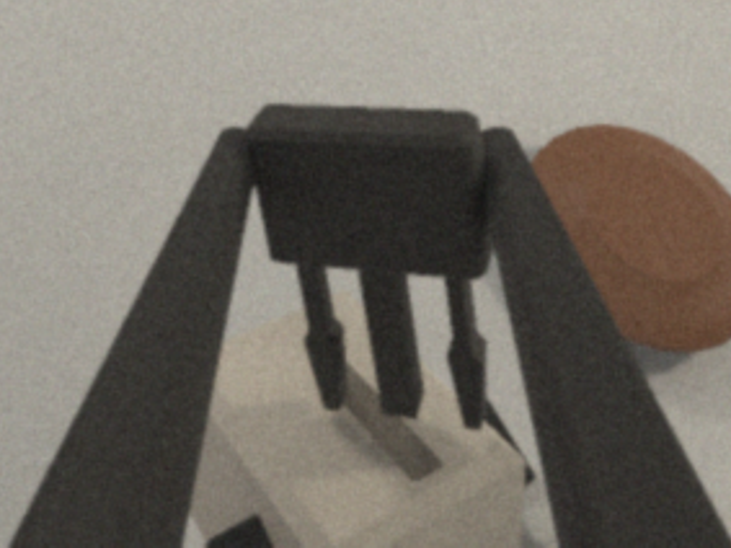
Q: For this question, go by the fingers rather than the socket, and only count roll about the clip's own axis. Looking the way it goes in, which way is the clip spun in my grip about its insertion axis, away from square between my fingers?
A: Clockwise
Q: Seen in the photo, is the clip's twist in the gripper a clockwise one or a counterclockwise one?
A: It's a clockwise twist.
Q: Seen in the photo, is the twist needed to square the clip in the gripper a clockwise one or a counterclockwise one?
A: It's a counterclockwise twist.
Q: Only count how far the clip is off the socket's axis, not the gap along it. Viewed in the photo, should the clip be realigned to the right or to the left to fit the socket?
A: Left
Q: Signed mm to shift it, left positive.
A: 4 mm
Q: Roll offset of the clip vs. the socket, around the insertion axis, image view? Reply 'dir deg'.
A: ccw 39
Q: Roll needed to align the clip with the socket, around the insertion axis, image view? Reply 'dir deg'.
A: cw 39
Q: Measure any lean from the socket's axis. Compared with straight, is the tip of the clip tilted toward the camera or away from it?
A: The tip is tilted 4° away from the camera.
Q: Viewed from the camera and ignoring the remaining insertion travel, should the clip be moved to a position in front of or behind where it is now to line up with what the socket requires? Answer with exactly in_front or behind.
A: behind
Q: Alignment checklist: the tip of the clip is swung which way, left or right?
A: right
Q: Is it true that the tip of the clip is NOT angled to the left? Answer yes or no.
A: yes
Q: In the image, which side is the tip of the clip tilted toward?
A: Right
